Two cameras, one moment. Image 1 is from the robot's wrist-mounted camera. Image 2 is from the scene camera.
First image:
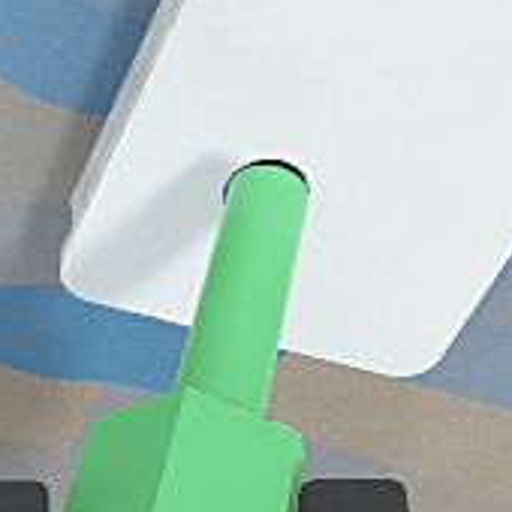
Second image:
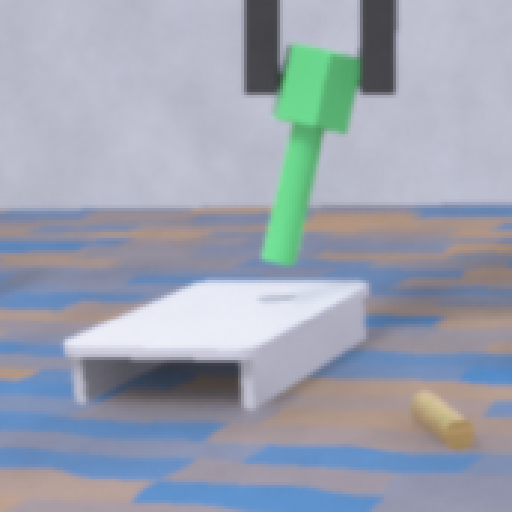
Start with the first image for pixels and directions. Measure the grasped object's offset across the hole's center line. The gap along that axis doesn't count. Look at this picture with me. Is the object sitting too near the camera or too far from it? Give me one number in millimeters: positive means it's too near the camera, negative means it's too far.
+9.0 mm

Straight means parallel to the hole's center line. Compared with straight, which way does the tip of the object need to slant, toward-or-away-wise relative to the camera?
Away from the camera

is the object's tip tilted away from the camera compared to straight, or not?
no

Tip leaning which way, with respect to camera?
Toward the camera.

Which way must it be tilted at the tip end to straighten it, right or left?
left

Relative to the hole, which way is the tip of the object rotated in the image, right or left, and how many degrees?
Right, 17.3 degrees

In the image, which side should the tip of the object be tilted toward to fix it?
Left
